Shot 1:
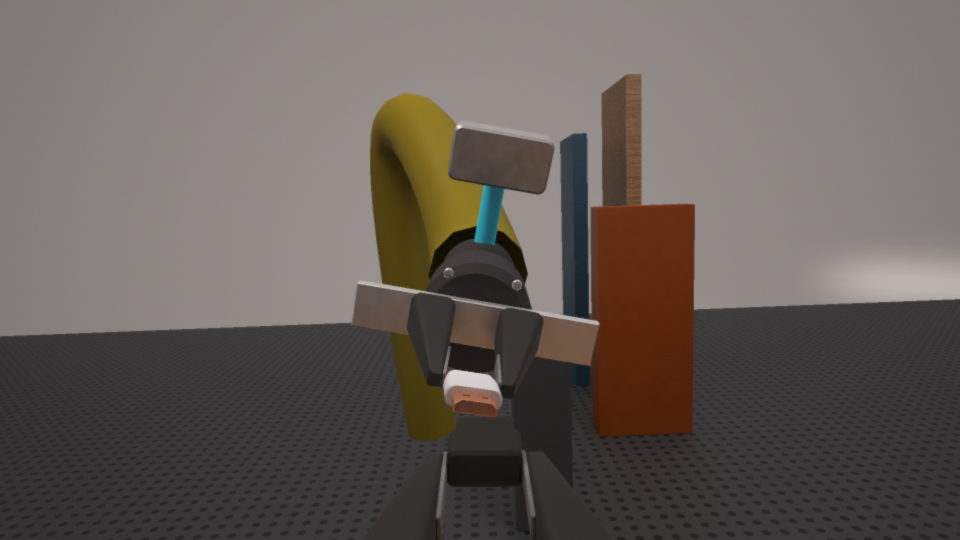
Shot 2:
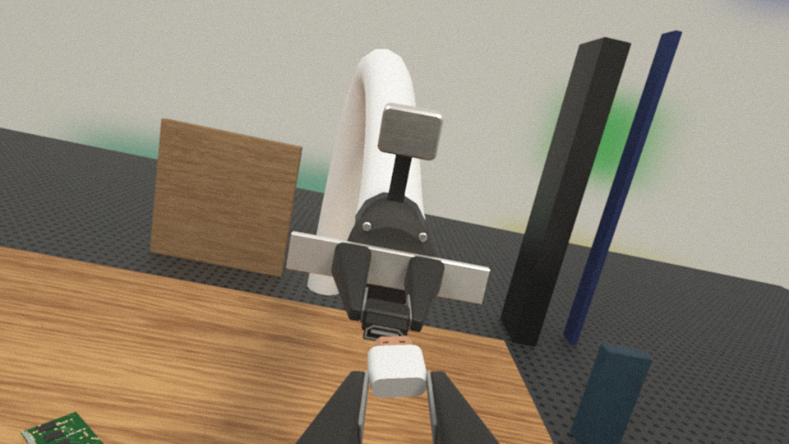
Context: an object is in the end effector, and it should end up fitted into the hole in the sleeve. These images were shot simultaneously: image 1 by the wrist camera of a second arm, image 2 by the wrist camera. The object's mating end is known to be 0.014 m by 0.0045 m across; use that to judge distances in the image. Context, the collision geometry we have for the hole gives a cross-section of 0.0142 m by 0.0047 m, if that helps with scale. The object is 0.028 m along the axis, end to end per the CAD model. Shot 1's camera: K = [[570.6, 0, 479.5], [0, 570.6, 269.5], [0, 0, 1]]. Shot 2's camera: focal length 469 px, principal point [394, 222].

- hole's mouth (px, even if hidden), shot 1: [485, 428]
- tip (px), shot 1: [475, 407]
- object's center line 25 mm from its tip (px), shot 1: [470, 384]
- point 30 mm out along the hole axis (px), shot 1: [486, 390]
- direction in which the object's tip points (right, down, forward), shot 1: [0.09, 0.10, -0.99]
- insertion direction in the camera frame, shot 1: [-0.02, 0.18, -0.98]
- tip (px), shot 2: [393, 341]
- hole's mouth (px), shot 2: [384, 334]
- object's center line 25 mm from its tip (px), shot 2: [398, 381]
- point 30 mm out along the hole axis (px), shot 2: [381, 372]
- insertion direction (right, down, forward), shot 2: [0.02, -0.19, 0.98]
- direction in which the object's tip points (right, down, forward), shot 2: [-0.07, -0.28, 0.96]
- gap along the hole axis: 9.9 mm
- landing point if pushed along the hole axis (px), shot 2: [393, 330]
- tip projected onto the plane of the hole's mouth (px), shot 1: [474, 421]

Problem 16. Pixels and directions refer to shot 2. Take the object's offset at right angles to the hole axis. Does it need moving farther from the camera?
Yes.

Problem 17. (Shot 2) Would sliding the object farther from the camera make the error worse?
No

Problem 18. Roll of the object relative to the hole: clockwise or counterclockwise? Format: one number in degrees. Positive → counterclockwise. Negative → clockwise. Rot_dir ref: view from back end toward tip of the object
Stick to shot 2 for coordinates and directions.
+11

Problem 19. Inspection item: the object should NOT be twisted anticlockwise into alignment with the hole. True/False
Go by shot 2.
True

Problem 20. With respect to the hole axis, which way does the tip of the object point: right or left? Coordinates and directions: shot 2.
left

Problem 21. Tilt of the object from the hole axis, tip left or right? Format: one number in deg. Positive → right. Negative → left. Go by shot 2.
-6

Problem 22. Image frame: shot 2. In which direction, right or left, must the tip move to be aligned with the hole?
left

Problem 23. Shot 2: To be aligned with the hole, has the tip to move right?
no

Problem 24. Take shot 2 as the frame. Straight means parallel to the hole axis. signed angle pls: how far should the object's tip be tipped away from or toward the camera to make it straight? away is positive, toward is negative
+5°

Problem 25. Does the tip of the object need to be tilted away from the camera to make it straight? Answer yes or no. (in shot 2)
yes

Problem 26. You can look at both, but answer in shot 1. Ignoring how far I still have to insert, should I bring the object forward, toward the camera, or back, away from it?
I should bring it back.

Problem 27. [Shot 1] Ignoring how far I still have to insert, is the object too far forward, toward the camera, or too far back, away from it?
It's too far forward.

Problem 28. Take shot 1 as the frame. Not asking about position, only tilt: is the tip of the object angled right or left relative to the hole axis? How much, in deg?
right, 6°

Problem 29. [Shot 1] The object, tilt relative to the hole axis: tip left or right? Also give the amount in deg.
right, 6°
